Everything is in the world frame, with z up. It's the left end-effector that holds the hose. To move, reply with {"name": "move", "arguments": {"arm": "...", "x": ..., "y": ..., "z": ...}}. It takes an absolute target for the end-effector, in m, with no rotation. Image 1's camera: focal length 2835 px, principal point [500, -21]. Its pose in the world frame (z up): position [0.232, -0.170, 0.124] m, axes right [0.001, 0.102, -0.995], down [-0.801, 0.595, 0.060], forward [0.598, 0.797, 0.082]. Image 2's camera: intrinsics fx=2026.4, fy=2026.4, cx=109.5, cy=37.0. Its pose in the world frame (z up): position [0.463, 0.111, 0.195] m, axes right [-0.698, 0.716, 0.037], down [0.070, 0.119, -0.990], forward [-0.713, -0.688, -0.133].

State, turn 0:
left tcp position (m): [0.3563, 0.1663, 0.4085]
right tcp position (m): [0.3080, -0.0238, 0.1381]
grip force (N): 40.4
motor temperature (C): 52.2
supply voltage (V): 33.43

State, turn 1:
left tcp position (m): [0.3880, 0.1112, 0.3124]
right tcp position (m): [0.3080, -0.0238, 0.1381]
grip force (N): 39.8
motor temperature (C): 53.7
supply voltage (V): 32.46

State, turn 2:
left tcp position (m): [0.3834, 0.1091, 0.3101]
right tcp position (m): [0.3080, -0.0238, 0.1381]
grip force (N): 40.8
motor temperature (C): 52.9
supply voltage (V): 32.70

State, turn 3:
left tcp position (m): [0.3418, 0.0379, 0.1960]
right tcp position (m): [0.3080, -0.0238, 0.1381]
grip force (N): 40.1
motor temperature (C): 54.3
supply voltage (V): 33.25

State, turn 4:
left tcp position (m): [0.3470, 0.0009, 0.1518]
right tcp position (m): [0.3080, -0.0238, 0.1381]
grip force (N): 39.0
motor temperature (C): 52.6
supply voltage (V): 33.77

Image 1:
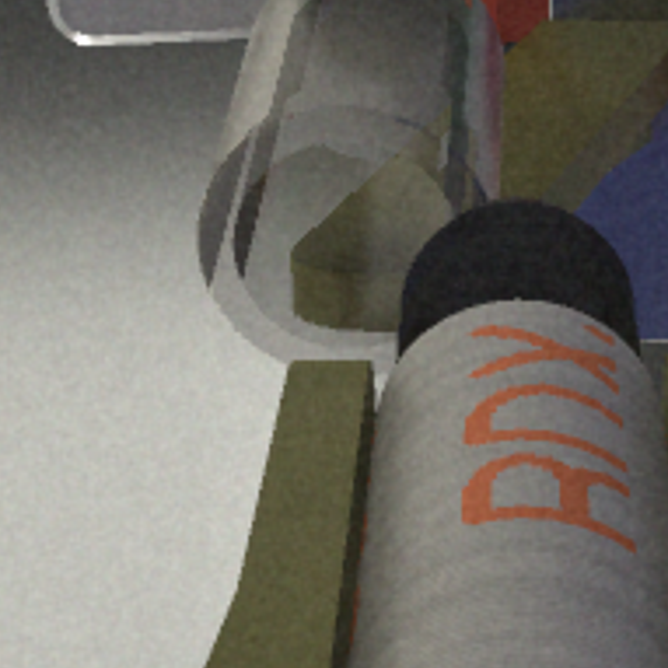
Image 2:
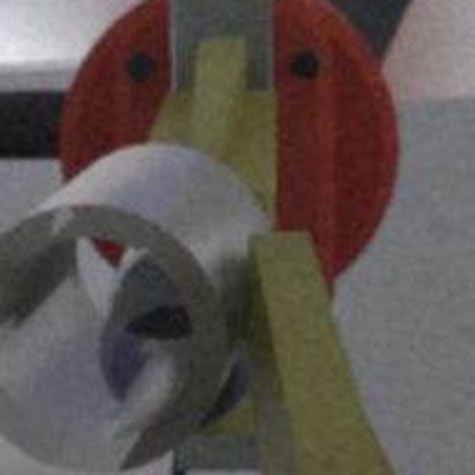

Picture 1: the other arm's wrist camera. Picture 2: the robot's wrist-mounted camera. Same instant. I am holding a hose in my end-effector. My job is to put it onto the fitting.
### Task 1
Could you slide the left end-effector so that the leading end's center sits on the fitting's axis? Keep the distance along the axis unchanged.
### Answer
{"name": "move", "arguments": {"arm": "left", "x": 0.3466, "y": 0.0025, "z": 0.1404}}
